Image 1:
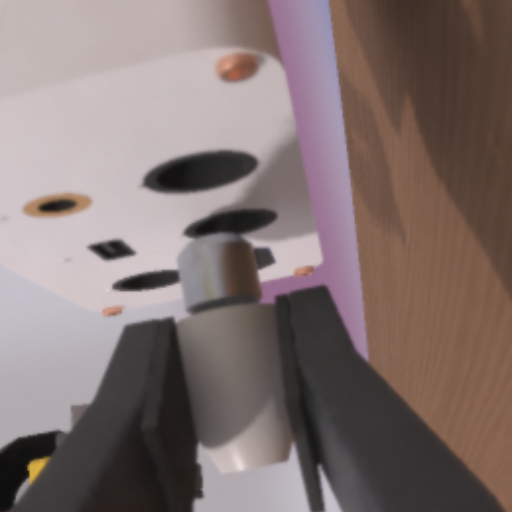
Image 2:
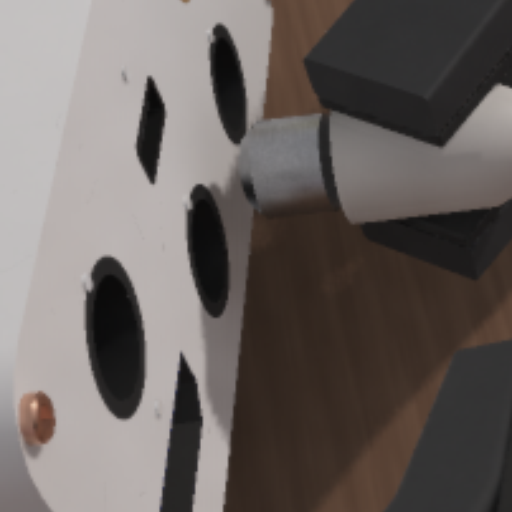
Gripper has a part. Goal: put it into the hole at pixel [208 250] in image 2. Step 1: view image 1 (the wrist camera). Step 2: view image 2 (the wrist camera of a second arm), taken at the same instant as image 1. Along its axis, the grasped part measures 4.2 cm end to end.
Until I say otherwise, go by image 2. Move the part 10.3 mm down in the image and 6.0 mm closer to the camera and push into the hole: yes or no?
Yes. It's already straight, so go ahead.

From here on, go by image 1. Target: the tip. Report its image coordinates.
(212, 241)

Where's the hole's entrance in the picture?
(230, 224)

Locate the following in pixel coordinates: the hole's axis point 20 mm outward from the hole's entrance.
(249, 322)

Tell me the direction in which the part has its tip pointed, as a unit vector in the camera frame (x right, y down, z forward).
[-0.18, -0.95, 0.24]

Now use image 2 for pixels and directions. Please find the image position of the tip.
(249, 171)

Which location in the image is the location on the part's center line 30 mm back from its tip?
(456, 146)

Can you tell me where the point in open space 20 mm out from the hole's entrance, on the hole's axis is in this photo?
(350, 231)

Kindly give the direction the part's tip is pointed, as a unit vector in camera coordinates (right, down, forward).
[-0.99, 0.12, 0.03]

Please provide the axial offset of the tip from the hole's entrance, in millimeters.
5.7 mm

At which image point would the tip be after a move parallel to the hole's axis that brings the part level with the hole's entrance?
(210, 177)

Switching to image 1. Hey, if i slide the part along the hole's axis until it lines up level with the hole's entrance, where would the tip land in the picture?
(207, 212)

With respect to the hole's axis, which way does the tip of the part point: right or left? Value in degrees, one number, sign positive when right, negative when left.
-0.2
